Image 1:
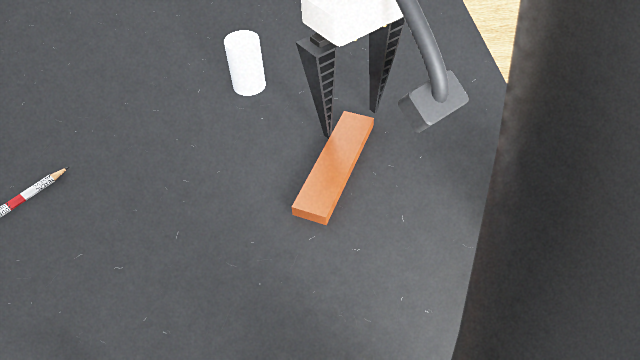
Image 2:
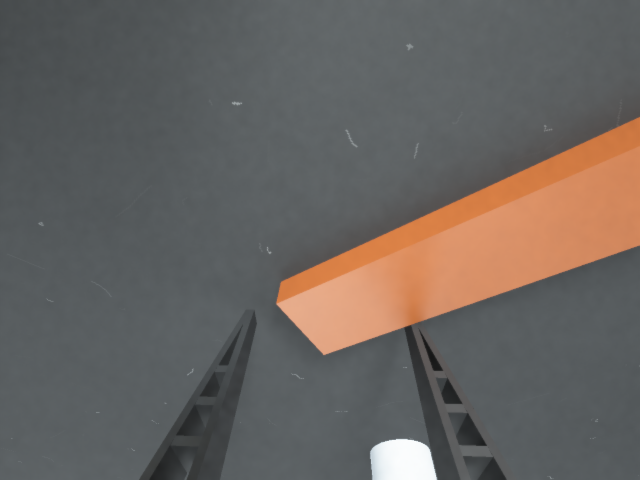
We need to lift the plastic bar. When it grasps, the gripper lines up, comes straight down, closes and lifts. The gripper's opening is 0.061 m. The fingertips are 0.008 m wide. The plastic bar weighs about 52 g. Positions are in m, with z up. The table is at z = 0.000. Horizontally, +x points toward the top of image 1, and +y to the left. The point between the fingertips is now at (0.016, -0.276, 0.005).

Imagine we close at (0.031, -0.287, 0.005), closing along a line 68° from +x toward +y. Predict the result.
The fingers miss it, and close on air.
